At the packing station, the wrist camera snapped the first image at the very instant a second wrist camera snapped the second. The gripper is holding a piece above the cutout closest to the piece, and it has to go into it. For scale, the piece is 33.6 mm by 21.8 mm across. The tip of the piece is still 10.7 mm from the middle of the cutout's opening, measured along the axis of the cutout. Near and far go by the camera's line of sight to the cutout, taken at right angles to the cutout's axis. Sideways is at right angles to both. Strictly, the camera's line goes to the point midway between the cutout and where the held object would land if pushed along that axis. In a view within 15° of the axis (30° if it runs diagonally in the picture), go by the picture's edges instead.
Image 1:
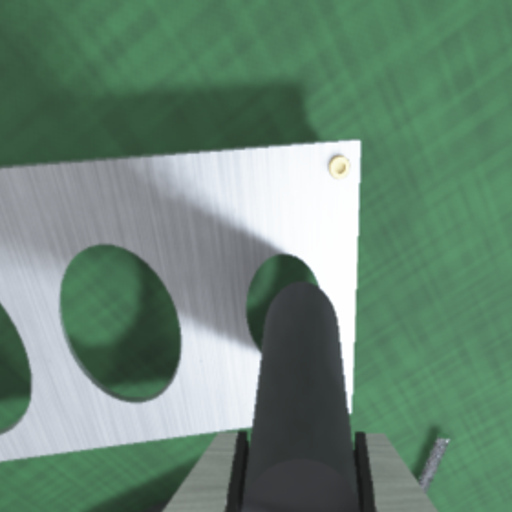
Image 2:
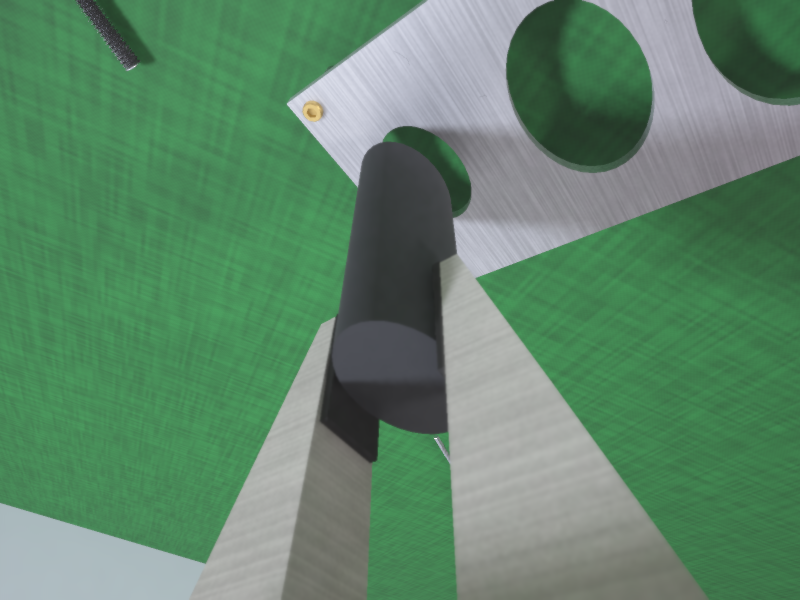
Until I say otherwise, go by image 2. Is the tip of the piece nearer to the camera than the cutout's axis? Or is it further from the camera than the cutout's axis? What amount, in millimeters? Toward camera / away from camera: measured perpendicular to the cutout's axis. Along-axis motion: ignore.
0.2 mm nearer

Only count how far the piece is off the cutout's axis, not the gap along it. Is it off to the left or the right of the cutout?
left

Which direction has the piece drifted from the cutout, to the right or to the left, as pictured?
It has drifted to the left.

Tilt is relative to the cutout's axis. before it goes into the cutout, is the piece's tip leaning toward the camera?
no

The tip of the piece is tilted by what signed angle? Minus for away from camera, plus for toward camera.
-8.8°

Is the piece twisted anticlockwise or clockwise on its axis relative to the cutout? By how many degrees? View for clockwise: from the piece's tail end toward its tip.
2.0 deg clockwise

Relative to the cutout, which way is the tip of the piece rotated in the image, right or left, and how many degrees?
Left, 7.0 degrees
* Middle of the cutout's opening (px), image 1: (285, 313)
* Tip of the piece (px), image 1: (301, 338)
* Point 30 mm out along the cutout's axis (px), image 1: (304, 362)
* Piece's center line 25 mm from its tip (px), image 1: (301, 386)
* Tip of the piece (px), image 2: (407, 192)
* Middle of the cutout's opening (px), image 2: (426, 175)
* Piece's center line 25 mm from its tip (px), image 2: (406, 241)
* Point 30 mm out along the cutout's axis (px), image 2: (412, 240)
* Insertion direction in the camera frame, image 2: [0.16, -0.73, 0.67]
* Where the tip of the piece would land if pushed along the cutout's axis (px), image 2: (412, 171)
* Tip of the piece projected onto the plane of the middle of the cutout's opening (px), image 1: (295, 322)
